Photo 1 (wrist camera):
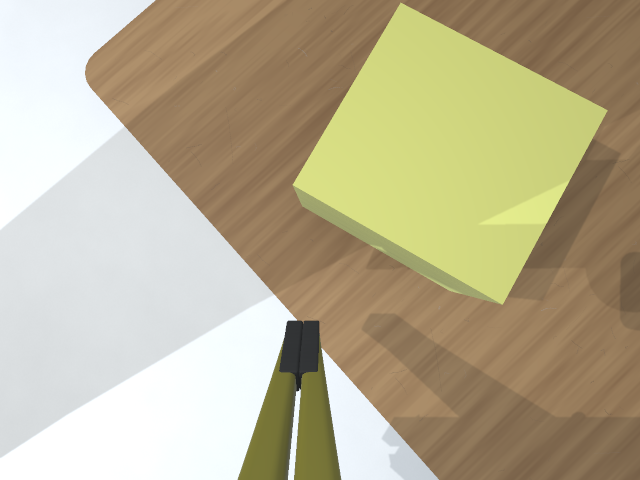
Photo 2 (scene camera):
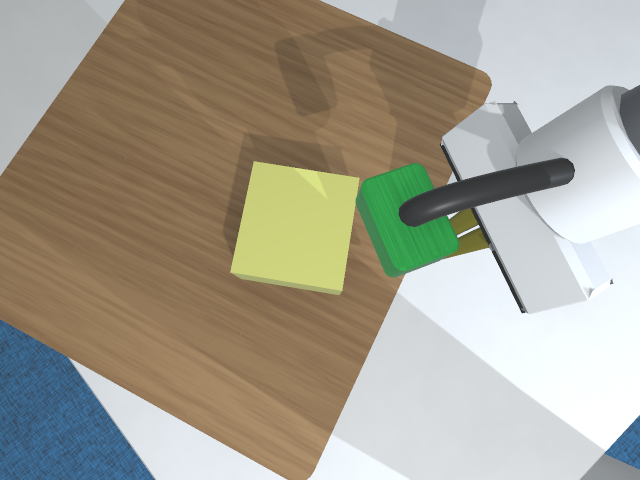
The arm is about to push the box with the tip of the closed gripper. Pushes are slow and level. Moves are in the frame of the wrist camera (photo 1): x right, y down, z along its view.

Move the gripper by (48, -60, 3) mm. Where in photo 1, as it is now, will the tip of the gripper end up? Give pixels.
(412, 192)

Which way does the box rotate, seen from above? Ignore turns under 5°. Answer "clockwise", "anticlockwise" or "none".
none

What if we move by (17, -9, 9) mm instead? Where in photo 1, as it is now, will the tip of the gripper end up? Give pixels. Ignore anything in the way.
(341, 304)

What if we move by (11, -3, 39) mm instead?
(326, 302)
